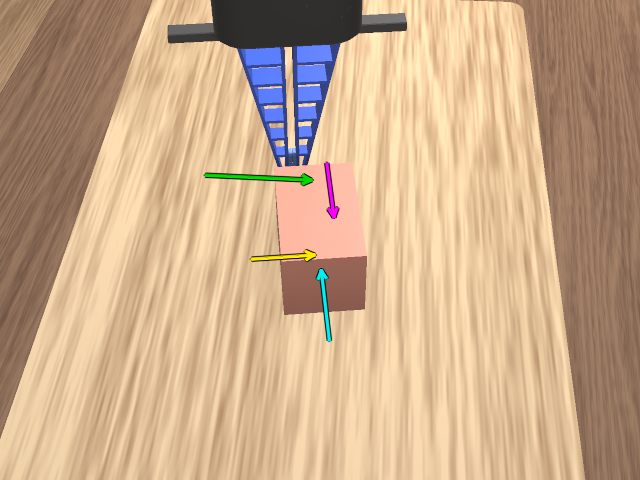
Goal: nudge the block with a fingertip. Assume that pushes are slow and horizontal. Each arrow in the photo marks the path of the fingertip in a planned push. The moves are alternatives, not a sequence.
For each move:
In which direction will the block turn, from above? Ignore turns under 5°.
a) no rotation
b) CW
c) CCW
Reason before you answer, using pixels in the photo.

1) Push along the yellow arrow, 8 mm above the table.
Center of mass: (318, 237)
Path: (252, 259) to (314, 255)
The line of the push goes through the center of mass.
That leaves almost no lever to turn it.
Answer: a

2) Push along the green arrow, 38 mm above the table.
Center of mass: (318, 237)
Path: (206, 175) to (311, 180)
Looking along the push, its line passes 33 mm left of the center of mass.
Pushing on the left turns it clockwise.
Answer: b
